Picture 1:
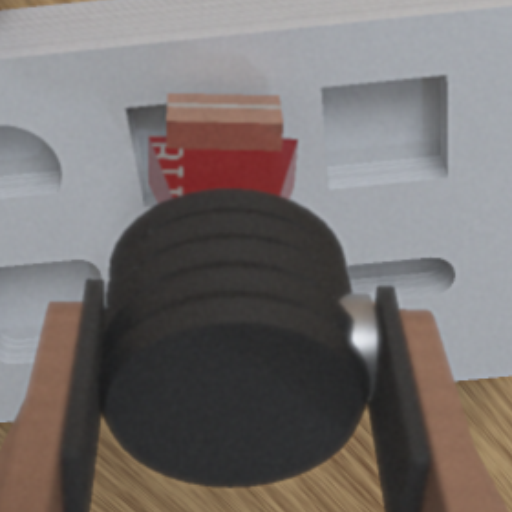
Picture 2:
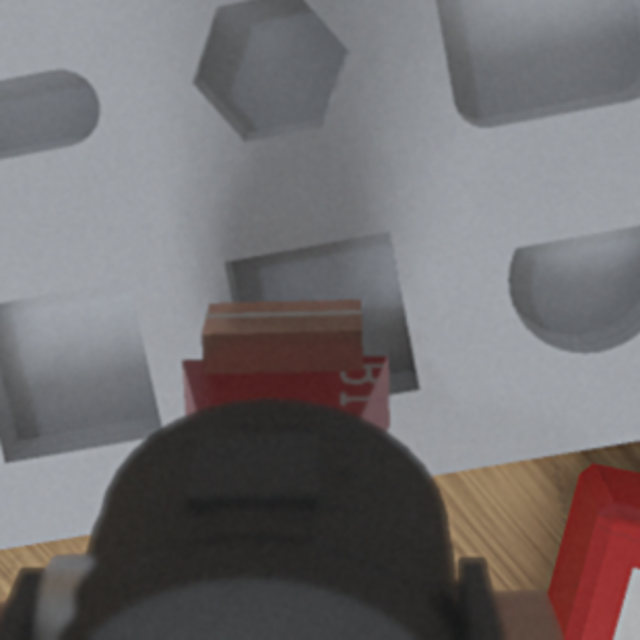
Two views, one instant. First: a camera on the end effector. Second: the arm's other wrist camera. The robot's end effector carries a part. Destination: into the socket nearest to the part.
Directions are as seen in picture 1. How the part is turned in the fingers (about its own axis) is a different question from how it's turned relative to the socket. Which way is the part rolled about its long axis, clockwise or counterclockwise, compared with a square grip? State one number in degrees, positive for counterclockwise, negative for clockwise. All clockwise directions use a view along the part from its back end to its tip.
0
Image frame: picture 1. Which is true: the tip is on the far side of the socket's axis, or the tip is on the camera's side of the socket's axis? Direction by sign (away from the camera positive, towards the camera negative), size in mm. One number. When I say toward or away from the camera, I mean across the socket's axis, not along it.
-4
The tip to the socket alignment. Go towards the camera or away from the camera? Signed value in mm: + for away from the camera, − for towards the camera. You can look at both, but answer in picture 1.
4
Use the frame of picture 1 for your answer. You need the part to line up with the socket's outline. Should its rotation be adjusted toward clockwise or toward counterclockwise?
It should be adjusted toward counterclockwise.
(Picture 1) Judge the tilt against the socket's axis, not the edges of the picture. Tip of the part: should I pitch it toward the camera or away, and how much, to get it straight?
Toward, 4°
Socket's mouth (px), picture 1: (194, 153)
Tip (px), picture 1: (221, 140)
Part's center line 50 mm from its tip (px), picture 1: (232, 369)
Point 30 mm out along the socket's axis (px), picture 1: (191, 283)
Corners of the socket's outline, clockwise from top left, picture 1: (125, 107), (248, 95), (260, 195), (144, 207)
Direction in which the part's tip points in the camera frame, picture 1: [-0.04, -0.50, 0.87]
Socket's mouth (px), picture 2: (322, 326)
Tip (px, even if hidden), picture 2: (288, 368)
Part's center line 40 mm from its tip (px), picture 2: (268, 587)
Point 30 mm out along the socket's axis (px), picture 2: (323, 442)
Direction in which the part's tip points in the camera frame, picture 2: [0.05, -0.24, 0.97]
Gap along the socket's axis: 2 mm
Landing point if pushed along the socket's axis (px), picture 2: (288, 361)
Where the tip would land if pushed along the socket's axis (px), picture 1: (221, 132)
